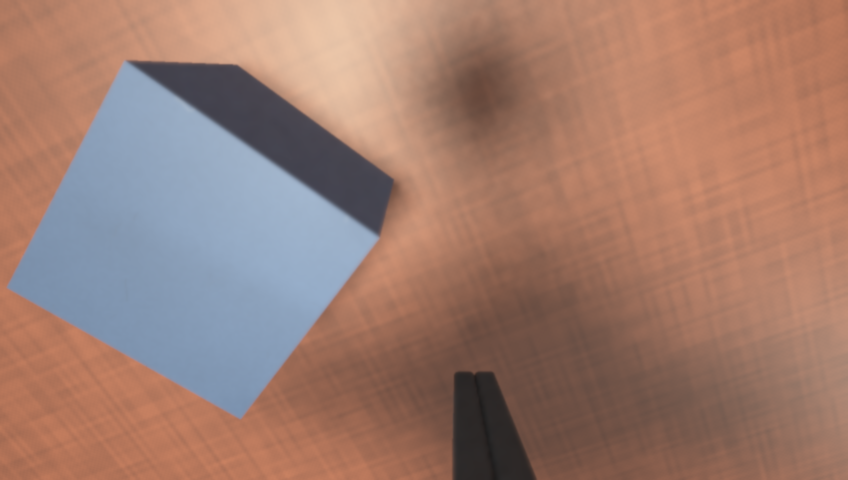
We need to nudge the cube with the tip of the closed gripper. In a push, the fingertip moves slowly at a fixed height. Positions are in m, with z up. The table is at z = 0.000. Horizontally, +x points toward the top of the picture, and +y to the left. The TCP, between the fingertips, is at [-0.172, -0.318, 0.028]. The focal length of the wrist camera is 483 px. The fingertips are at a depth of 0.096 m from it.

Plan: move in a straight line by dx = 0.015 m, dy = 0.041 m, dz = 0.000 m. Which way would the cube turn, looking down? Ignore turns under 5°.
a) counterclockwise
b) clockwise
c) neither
b

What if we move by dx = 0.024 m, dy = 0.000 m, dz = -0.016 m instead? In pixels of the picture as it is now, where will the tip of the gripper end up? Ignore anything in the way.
[468, 257]

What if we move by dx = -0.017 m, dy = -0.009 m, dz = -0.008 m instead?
[507, 440]
